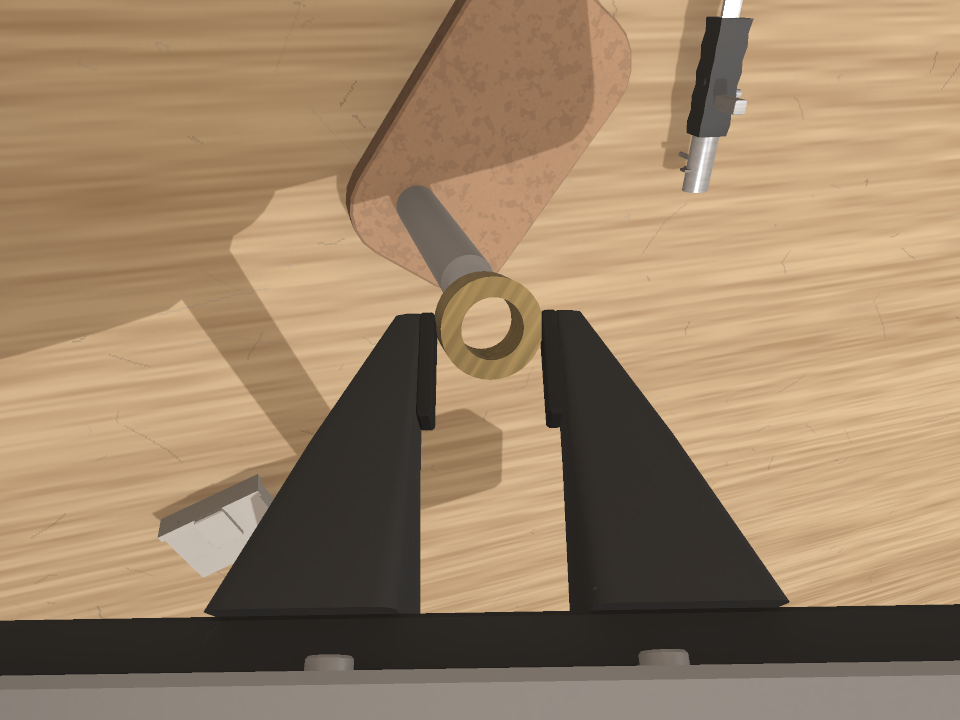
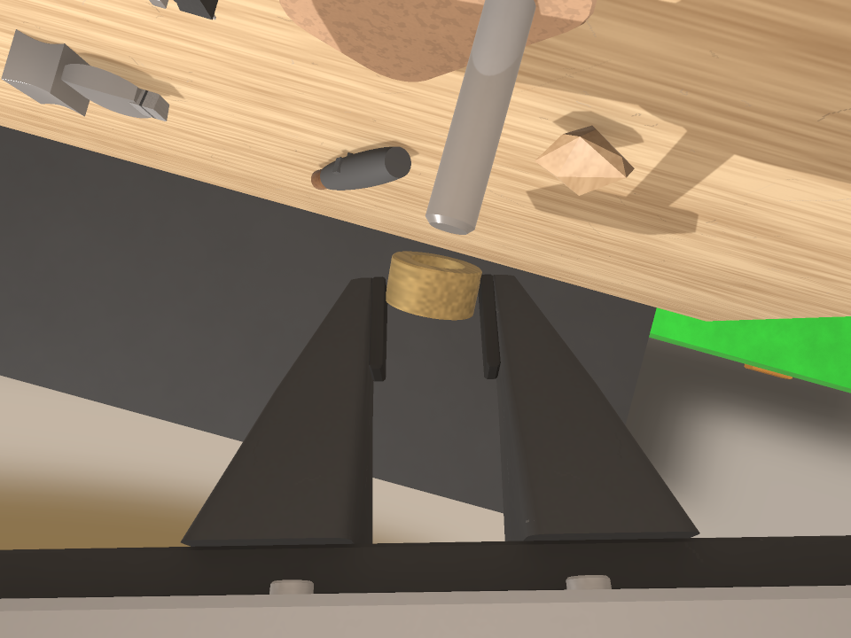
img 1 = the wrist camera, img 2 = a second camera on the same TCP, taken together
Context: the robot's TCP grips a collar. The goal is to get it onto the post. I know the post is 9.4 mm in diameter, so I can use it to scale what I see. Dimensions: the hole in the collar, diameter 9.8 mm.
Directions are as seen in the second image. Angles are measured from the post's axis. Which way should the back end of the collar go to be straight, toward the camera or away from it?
Toward the camera, by 17°.
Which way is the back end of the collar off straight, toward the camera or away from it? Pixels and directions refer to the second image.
Away from the camera, by 17°.
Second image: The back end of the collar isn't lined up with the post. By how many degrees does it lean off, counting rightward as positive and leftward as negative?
+5°
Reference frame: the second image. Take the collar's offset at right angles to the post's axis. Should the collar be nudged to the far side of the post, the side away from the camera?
Yes
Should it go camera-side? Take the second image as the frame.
No.
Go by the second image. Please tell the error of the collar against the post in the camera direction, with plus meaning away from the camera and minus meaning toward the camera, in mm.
-3.7 mm
